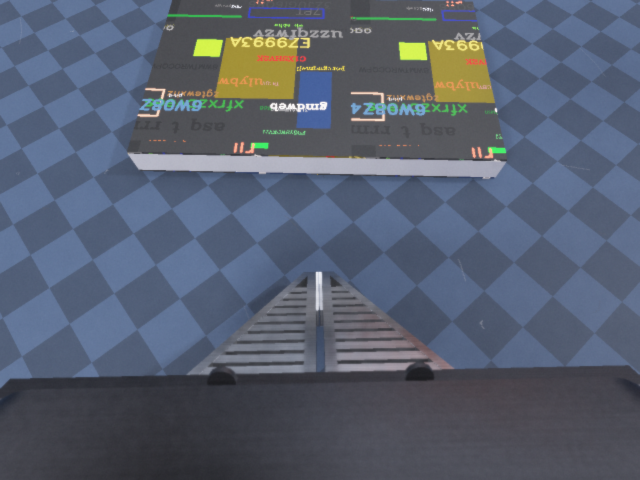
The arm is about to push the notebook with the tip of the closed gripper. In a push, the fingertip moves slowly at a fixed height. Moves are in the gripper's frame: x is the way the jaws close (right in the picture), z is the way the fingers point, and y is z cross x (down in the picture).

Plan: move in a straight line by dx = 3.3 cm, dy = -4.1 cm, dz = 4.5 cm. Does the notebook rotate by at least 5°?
Yes
